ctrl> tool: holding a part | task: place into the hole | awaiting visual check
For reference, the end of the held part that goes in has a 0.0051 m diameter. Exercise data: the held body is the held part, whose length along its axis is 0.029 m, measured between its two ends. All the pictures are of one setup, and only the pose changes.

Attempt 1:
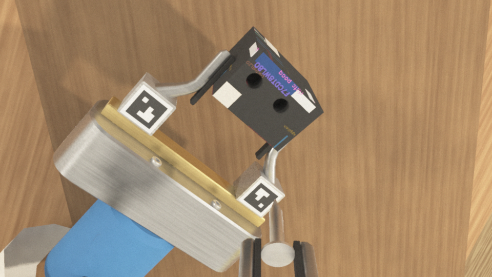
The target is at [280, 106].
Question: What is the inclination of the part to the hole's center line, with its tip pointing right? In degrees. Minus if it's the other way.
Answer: 4

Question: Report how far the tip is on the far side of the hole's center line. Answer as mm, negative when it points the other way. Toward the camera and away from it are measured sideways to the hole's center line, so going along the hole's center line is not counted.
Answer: 30.5

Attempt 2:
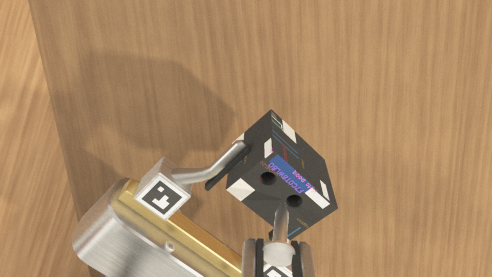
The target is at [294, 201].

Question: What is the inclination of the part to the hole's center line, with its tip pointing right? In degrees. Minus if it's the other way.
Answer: 6

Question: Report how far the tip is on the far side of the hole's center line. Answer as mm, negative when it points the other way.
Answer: -1.3

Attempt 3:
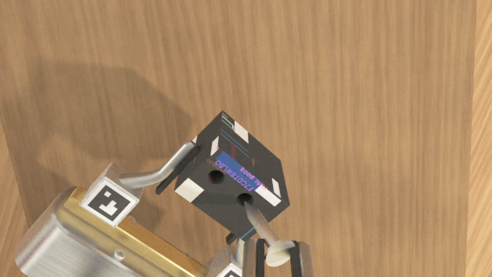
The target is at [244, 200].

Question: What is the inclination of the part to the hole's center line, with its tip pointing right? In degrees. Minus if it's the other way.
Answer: -24

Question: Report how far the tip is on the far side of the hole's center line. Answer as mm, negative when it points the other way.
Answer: 0.5

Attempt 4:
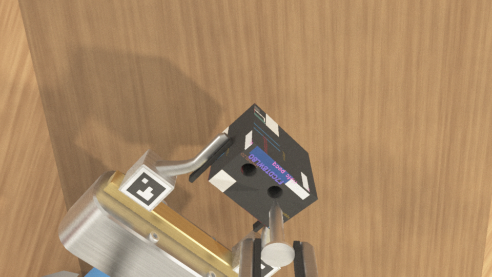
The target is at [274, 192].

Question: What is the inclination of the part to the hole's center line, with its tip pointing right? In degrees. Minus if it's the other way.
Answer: 0

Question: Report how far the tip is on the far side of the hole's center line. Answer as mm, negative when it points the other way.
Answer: 0.0

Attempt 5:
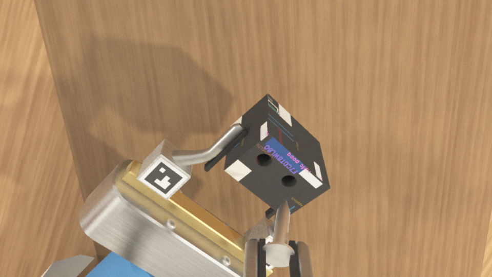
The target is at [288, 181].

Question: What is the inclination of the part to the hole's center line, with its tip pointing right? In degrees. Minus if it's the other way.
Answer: 8

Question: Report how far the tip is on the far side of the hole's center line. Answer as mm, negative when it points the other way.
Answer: -0.5

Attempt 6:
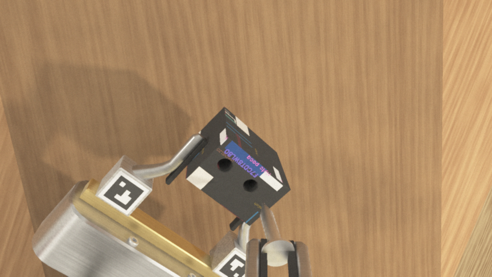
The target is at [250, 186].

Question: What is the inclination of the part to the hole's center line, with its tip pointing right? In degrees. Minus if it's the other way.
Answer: -2

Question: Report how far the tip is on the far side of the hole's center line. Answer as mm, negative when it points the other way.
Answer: 0.8

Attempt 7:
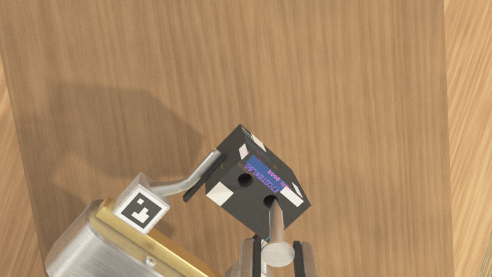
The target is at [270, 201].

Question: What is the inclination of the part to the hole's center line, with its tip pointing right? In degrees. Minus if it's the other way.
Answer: 11

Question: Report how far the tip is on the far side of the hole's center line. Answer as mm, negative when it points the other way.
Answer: -5.2

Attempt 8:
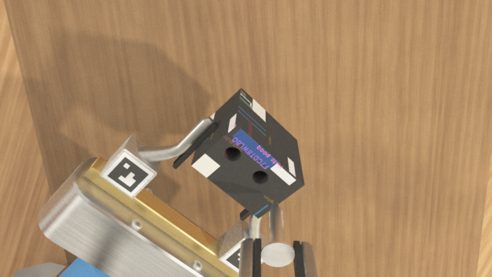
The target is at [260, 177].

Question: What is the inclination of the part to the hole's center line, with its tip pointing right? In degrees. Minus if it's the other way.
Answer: 0

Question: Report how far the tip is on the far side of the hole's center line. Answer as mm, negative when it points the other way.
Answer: 8.1
